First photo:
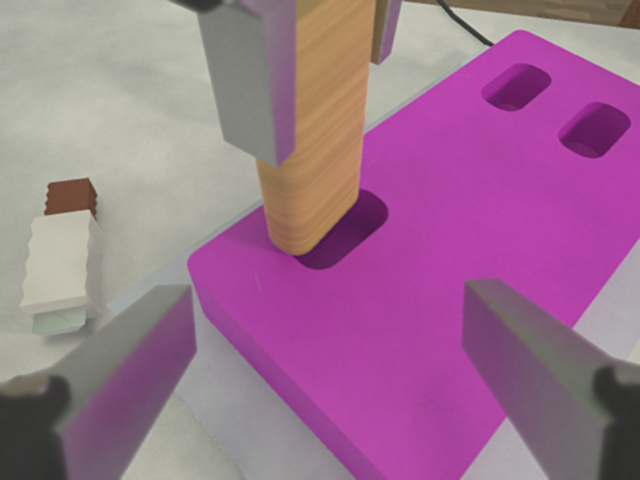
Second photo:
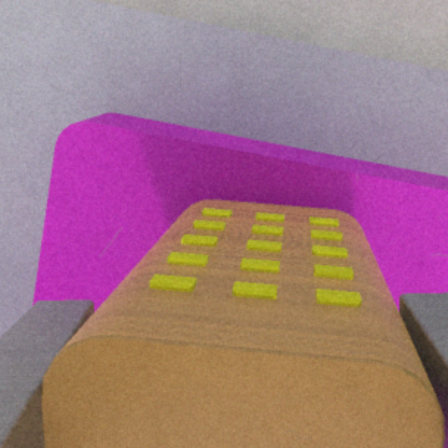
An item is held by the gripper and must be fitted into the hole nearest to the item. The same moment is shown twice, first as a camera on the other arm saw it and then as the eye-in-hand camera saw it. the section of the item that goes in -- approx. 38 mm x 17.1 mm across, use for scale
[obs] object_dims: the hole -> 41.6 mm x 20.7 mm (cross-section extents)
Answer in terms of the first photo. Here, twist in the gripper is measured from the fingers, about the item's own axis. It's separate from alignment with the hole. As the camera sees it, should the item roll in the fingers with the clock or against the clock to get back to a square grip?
against the clock

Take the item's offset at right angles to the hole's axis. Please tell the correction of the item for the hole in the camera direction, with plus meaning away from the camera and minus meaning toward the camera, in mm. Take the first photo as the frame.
-3.0 mm

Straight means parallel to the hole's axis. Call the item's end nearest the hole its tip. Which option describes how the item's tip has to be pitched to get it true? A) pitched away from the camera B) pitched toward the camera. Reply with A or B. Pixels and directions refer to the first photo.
B

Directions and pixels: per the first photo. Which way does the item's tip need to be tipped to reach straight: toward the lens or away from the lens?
Toward the lens, by 3°.

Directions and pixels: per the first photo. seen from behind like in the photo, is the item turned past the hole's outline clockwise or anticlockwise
anticlockwise

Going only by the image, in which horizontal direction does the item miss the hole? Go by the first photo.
Leftward

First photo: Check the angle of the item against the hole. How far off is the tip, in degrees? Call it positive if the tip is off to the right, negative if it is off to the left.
+3°

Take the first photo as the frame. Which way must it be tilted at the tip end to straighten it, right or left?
left
